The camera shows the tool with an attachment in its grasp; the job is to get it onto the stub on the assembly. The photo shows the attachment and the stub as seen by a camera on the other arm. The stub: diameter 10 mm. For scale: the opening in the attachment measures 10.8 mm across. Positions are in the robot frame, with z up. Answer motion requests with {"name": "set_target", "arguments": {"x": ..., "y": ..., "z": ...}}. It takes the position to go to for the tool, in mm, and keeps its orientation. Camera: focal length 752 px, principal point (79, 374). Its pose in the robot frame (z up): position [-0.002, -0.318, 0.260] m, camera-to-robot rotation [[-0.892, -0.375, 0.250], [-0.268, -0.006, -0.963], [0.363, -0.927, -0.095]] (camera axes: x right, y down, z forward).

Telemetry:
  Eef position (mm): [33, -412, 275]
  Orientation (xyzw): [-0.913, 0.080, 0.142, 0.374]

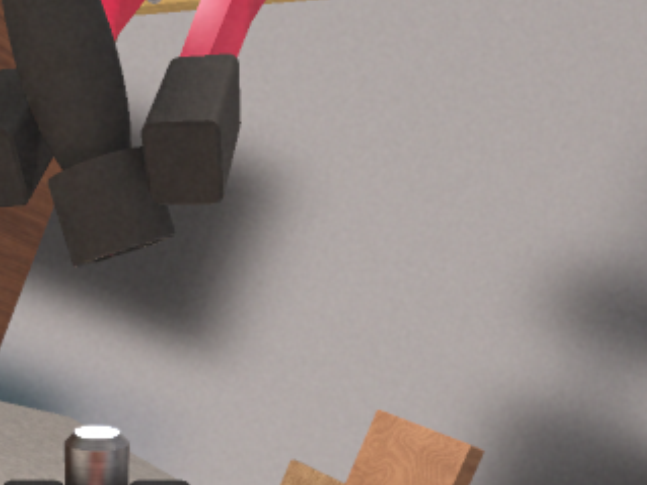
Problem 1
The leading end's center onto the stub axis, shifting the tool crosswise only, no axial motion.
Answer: {"name": "set_target", "arguments": {"x": 38, "y": -416, "z": 274}}
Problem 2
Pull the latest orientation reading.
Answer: [-0.913, 0.080, 0.142, 0.374]
